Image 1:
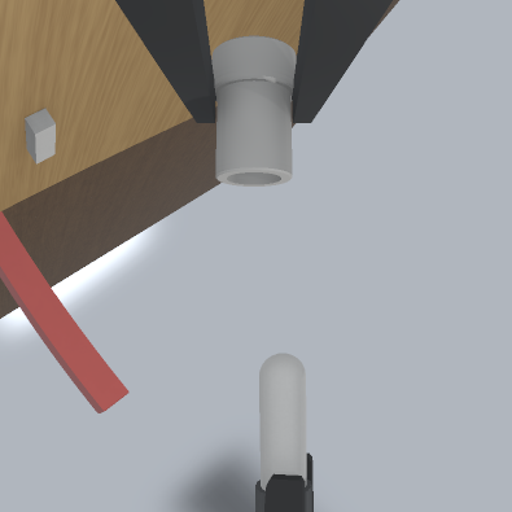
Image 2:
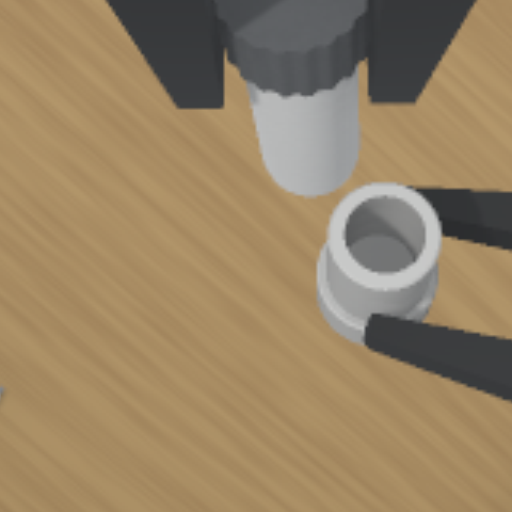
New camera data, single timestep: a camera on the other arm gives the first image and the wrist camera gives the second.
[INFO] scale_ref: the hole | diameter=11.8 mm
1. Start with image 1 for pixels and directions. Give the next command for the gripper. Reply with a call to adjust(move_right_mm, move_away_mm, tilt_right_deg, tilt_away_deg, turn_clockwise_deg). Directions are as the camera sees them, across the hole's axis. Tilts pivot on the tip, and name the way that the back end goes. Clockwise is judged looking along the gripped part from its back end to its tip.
adjust(-6.0, -9.7, -1, -2, 0)
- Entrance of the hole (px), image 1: (254, 178)
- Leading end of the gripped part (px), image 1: (282, 353)
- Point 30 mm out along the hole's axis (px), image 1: (254, 320)
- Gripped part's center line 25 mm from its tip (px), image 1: (283, 455)
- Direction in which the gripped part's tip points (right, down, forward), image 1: [-0.02, -0.98, 0.22]
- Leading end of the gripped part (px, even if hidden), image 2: (312, 164)
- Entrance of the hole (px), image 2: (385, 234)
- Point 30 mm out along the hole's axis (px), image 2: (400, 155)
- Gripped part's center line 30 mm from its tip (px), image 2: (298, 44)
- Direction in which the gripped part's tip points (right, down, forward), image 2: [0.06, 0.31, 0.95]
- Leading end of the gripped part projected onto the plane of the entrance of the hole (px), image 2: (311, 263)
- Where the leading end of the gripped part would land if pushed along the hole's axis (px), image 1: (281, 188)
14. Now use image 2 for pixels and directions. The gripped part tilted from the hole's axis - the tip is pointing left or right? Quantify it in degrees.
Right, 2°
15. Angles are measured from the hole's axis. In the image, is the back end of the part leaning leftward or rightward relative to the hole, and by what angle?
Leftward, 2°
